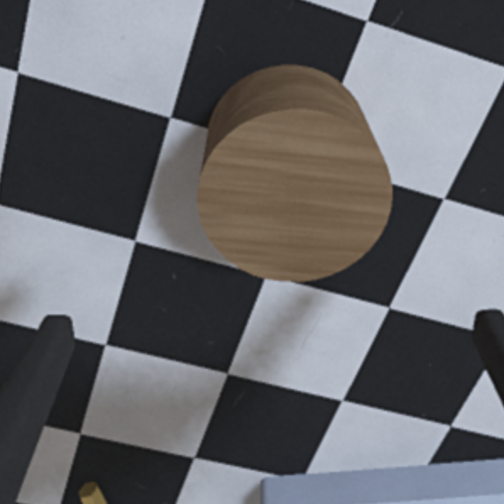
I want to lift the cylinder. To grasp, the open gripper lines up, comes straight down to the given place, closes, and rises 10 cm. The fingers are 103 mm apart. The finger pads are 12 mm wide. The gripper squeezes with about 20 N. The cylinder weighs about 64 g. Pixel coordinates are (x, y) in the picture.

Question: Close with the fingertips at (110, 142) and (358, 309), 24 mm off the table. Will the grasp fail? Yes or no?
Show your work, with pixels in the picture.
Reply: Way in: clear.
The fingers overlap it by 19 mm from their tips.
They meet a corner or a slope.
That's too steep for friction to hold.
Answer: Yes
